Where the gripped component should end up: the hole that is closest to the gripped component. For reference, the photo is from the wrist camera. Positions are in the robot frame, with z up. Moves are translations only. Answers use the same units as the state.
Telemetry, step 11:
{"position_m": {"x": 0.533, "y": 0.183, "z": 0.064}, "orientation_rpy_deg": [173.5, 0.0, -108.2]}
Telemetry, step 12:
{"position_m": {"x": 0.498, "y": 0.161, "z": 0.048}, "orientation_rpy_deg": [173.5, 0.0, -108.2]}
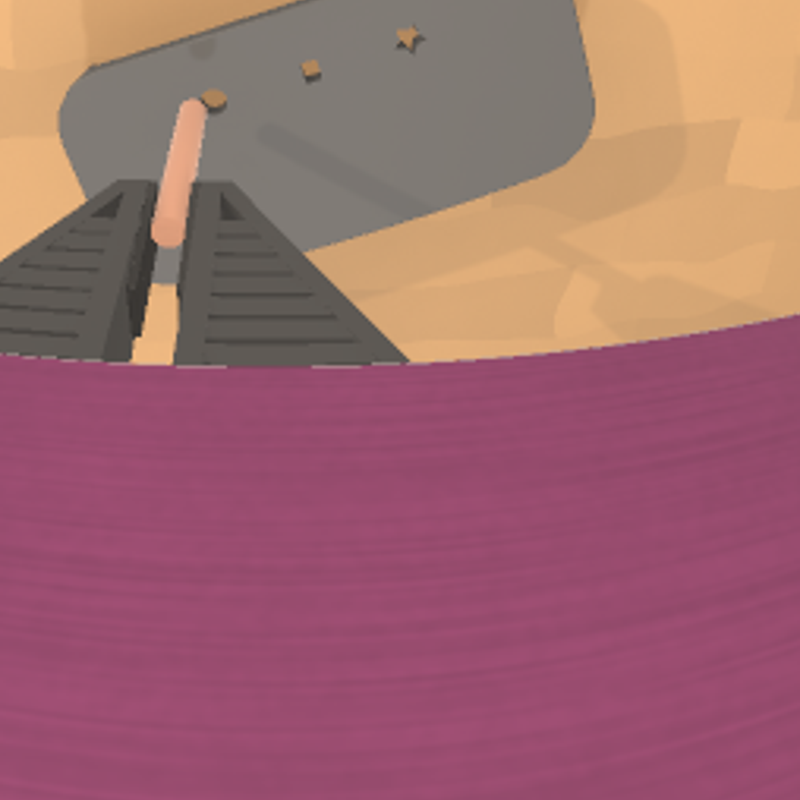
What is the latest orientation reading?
[173.5, 0.0, -108.2]
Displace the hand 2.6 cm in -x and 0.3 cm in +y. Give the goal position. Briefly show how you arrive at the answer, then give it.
Now at {"x": 0.498, "y": 0.161, "z": 0.048}
Move by {"x": -0.026, "y": 0.003, "z": 0.000}
x: 0.498 - 0.026 = 0.472
y: 0.161 + 0.003 = 0.164
z: 0.048 + 0.000 = 0.048
Final answer: {"x": 0.472, "y": 0.164, "z": 0.048}
